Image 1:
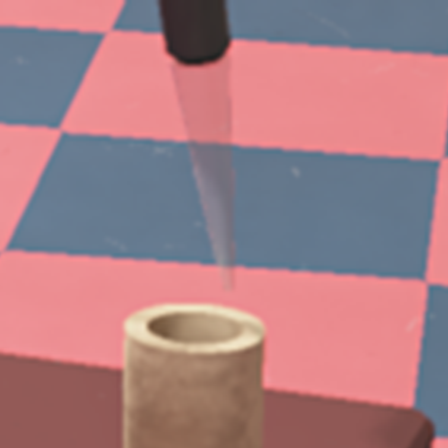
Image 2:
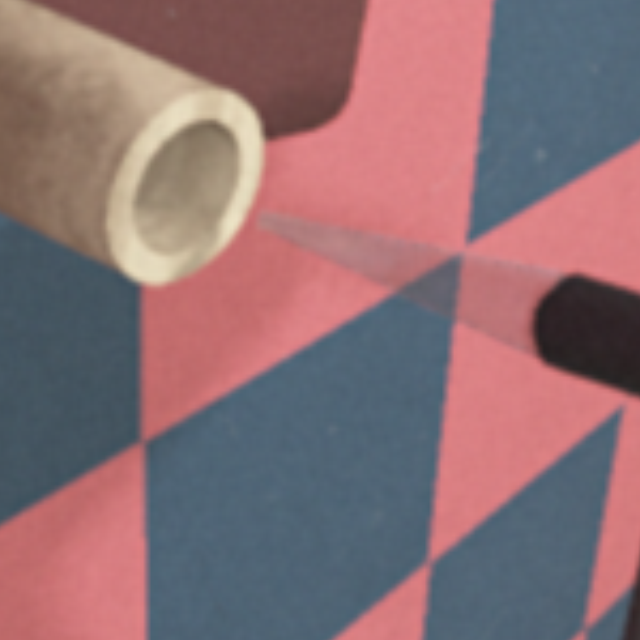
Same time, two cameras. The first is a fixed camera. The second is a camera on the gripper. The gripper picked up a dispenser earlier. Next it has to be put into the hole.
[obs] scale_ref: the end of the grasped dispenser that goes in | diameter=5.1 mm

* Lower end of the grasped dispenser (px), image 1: (229, 290)
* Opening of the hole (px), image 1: (195, 327)
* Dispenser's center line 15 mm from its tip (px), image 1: (207, 121)
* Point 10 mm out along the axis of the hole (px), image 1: (197, 215)
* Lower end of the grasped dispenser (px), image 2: (263, 219)
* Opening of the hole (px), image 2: (188, 187)
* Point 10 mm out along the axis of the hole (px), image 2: (331, 254)
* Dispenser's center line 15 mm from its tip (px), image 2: (471, 289)
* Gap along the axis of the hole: 2.3 mm
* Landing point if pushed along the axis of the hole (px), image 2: (231, 204)
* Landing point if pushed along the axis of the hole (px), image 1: (228, 316)

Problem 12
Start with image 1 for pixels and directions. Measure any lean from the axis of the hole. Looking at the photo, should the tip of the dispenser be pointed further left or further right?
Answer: It should be pointed further left.

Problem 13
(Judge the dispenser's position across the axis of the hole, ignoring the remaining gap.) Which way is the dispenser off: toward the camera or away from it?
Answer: Away from the camera, 3.2 mm.

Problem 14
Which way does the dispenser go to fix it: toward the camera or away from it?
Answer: Toward the camera, 3.2 mm.

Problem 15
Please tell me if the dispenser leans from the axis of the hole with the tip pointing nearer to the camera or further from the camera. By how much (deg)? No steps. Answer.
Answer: 0 degrees

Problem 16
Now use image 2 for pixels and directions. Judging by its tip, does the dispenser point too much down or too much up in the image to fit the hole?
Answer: down
